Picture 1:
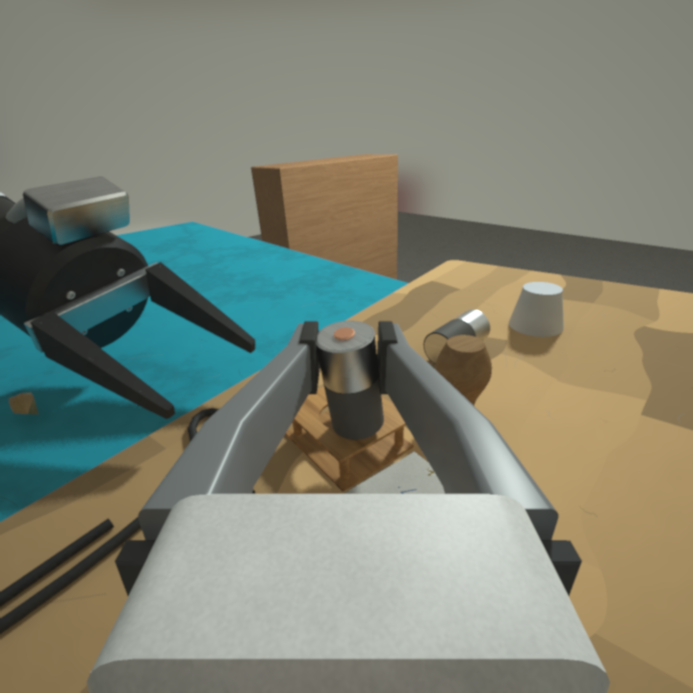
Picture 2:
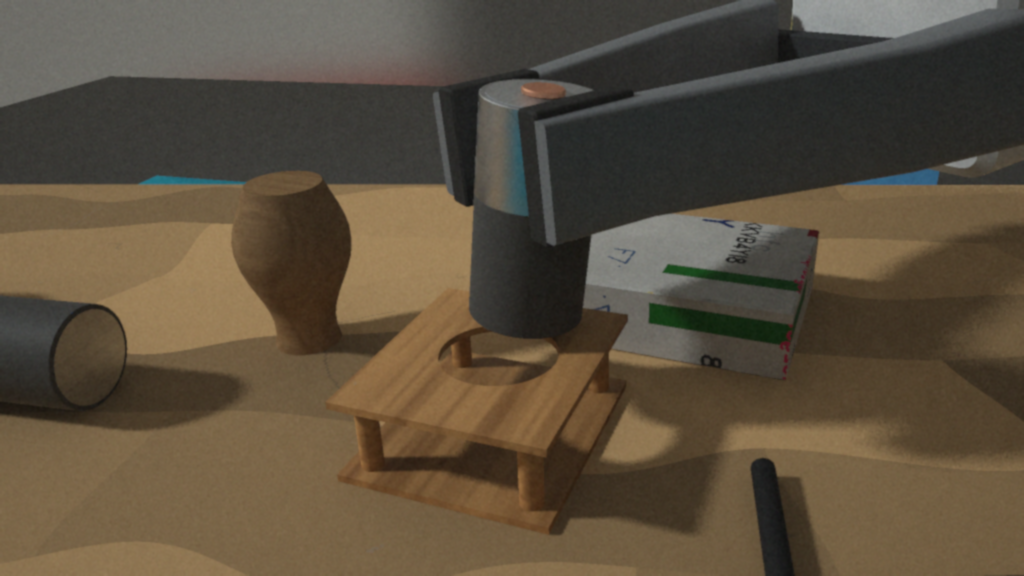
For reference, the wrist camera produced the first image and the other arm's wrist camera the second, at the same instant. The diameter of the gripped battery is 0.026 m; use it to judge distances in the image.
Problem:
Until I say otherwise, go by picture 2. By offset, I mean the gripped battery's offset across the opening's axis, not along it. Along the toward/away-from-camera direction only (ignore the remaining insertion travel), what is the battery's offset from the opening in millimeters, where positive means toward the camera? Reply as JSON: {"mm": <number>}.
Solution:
{"mm": -11.8}
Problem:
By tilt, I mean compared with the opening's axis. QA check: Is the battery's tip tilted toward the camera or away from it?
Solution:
The tip is tilted 2° away from the camera.
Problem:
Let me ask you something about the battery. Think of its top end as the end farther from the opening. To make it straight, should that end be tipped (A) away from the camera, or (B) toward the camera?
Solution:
A
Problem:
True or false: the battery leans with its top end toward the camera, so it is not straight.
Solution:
True
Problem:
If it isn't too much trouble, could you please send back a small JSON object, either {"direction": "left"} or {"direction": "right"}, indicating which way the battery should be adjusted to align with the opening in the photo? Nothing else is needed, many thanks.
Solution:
{"direction": "left"}
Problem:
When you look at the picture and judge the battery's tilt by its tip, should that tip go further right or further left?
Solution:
The tip should go further right.
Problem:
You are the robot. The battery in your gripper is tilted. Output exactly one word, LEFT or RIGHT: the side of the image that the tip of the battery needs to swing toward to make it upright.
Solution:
RIGHT
